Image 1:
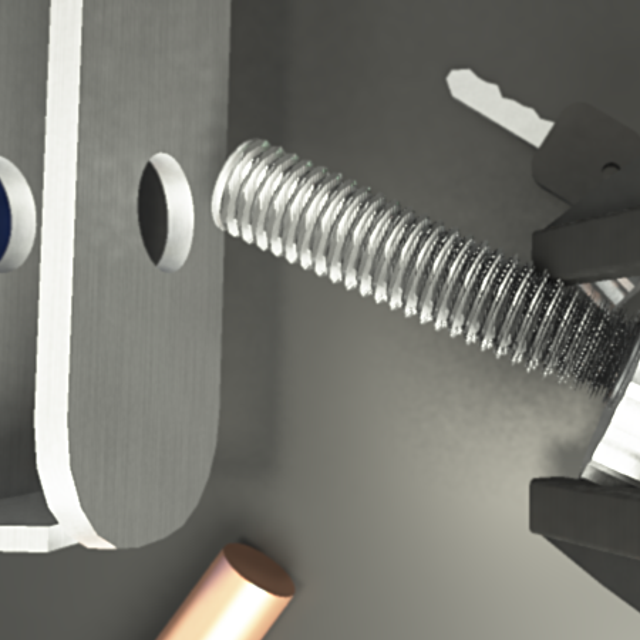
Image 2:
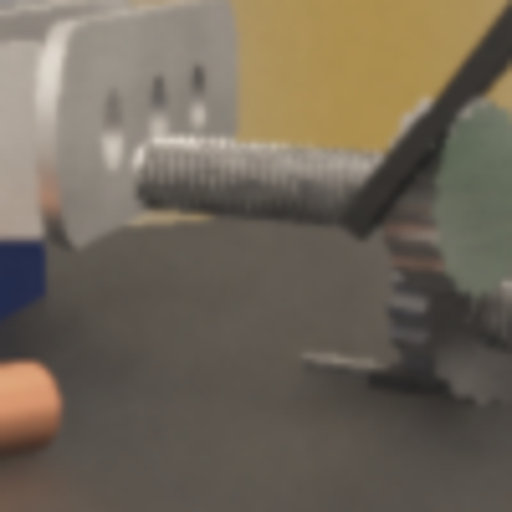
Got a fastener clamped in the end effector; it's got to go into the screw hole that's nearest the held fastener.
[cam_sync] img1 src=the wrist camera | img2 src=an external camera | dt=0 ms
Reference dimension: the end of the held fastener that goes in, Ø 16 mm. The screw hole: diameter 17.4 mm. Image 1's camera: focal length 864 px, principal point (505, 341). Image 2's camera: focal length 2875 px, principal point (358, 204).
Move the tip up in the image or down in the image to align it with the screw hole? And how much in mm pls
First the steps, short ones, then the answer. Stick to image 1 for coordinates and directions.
Tip at (239, 183), screw hole at (167, 213)
Gap along the axis ≈ 6.9 mm
Pushed straight in, it lands at (196, 183)
Its miss has a component of 29.6 px up in the image
Scale that way ≈ 6.66 px/mm
Offset = 29.6 / 6.66 = 4.4 mm
Final answer: 4.4 mm down

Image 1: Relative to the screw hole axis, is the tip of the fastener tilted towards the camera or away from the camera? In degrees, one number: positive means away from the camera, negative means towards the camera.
5

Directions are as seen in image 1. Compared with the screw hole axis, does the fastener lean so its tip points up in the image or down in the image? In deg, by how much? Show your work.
Tip at (239, 183)
50 mm back along its center line: (526, 315)
If it were straight, that would be at (556, 180)
The difference has a component of 132.7 px down in the image
At about 6.57 px/mm, that's 132.7 / 6.57 = 20.2 mm
Its back end leans asin(20.2 / 50) = 24° that way, so its tip points up in the image
Final answer: 24° up

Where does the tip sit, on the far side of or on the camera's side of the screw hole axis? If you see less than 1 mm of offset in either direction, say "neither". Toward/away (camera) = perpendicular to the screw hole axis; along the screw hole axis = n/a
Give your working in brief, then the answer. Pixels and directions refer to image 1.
Image 1: tip at (239, 183), screw hole at (167, 213)
Image 2: tip at (152, 173), screw hole at (112, 130)
Let g be the gap along the axis, d the offset away from image 1's camera, and s the offset downward in image 1
s ≈ -4.4 mm
In image 1 it looks 10.8 mm out along the axis: 0.9 g + 0.44 d + 0.01 s = 10.8
In image 2 it looks 8.9 mm across the axis (down is positive): 0.95 d + 0.3 s = 8.9
Solving: g = 6.8 mm, d = 10.8 mm
Final answer: far side
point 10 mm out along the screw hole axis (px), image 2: (160, 131)
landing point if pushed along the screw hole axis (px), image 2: (120, 173)

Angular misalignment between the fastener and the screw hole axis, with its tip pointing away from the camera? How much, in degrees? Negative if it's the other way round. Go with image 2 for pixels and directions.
24
